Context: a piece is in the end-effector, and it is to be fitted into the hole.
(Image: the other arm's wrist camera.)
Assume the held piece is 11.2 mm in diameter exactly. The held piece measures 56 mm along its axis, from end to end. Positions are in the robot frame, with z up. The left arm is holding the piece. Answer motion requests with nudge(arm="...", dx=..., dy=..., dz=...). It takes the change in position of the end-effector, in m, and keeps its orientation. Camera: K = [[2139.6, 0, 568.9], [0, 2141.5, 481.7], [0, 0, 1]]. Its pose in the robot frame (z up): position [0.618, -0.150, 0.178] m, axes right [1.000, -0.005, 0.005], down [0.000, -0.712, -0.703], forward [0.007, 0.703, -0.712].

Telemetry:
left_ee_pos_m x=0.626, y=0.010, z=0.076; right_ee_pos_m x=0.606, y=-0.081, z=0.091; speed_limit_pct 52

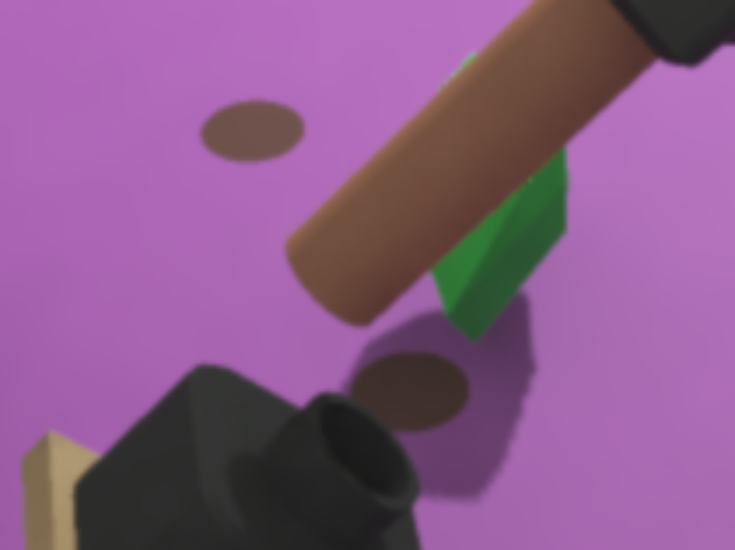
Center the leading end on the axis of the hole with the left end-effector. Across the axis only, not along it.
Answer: nudge(arm="left", dx=0.009, dy=-0.008, dz=-0.007)
